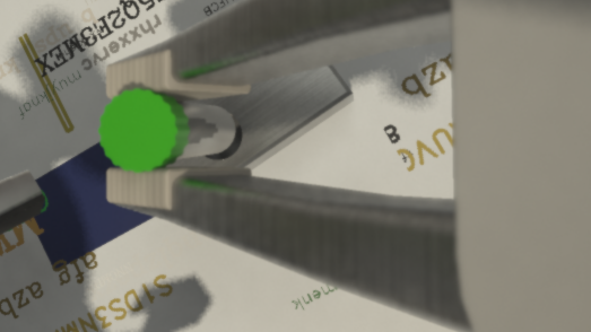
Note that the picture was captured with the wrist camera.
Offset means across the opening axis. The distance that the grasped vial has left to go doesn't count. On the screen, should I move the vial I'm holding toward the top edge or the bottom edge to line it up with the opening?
bottom
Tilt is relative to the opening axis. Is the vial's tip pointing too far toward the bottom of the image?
No
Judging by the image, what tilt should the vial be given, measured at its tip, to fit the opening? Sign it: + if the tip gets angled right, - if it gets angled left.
-3°
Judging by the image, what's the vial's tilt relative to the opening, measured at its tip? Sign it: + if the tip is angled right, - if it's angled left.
3°
